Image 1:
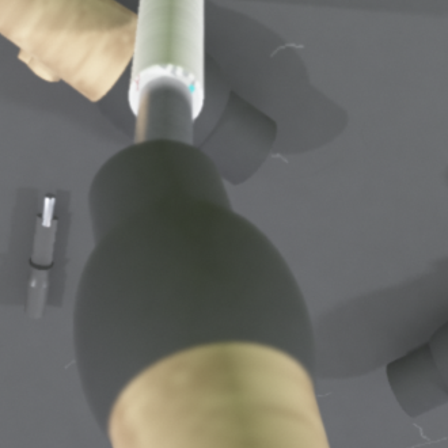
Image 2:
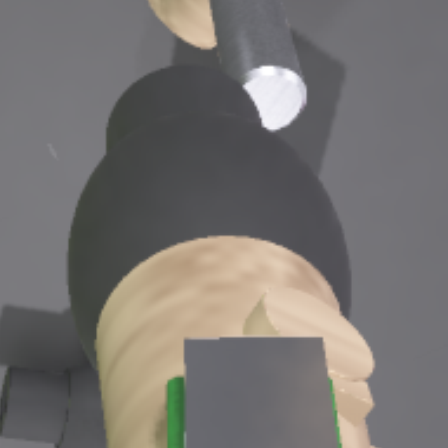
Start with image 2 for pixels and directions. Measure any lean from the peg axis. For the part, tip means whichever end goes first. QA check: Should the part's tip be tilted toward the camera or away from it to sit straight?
The tip should be tilted 10° toward the camera.
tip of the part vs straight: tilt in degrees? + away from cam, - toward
+10°
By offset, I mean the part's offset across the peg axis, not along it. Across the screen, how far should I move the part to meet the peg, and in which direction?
14.4 mm to the right
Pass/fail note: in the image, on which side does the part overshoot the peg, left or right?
Left
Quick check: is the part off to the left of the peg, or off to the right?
It's off to the left.
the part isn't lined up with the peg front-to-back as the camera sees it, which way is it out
forward, toward the camera
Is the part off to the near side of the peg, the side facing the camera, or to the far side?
near
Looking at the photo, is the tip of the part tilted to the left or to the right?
To the left.
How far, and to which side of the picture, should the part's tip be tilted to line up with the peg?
2° to the right
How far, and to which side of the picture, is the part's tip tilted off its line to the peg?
2° to the left
